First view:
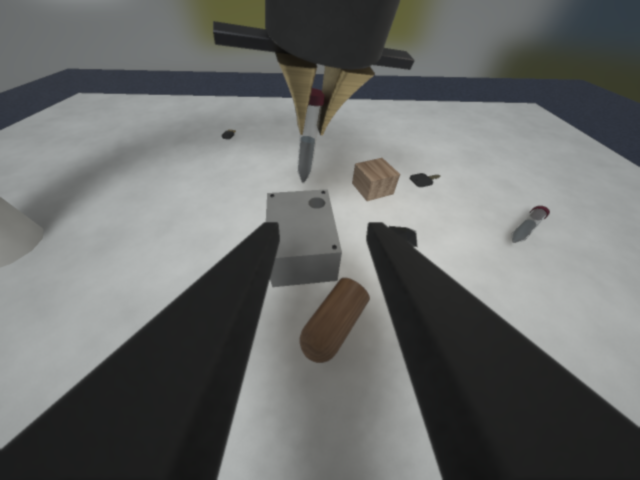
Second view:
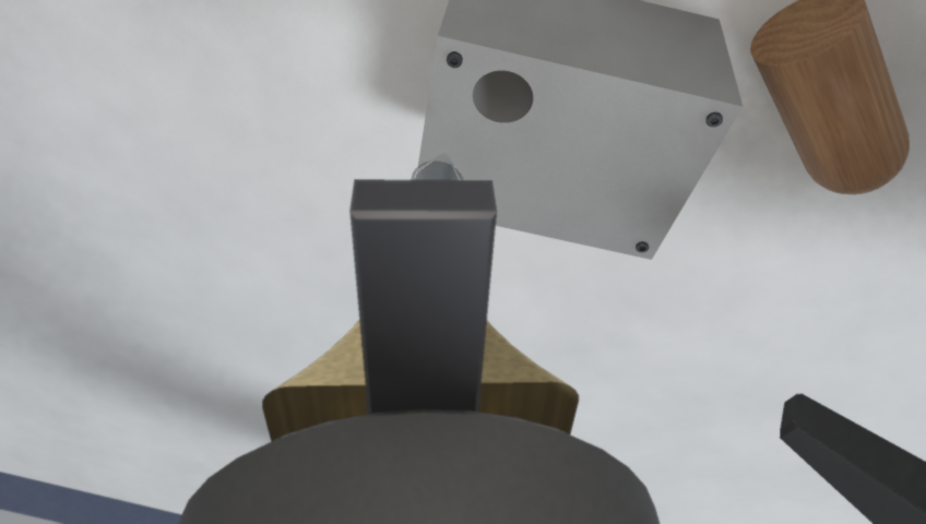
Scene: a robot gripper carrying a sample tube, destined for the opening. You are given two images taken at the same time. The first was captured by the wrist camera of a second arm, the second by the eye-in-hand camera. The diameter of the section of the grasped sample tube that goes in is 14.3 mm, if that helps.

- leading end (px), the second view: (444, 158)
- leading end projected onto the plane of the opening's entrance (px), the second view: (453, 123)
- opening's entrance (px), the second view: (502, 97)
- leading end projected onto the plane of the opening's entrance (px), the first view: (303, 195)
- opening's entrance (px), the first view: (316, 202)
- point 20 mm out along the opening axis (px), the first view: (316, 186)
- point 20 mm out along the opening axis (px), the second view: (495, 141)
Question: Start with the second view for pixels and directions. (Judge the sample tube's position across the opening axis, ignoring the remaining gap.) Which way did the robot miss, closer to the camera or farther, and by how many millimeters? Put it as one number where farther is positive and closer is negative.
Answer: +12.1 mm
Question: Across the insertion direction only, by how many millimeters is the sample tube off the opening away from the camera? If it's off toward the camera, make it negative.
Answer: +12.1 mm
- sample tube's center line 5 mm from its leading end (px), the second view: (441, 168)
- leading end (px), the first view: (303, 182)
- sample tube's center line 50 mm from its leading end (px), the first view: (308, 130)
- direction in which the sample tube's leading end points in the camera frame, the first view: [-0.15, 0.66, 0.74]
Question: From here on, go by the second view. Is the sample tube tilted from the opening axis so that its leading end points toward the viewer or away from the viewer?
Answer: away
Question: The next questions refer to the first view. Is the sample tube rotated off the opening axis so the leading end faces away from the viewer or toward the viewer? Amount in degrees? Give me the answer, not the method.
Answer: toward, 1°
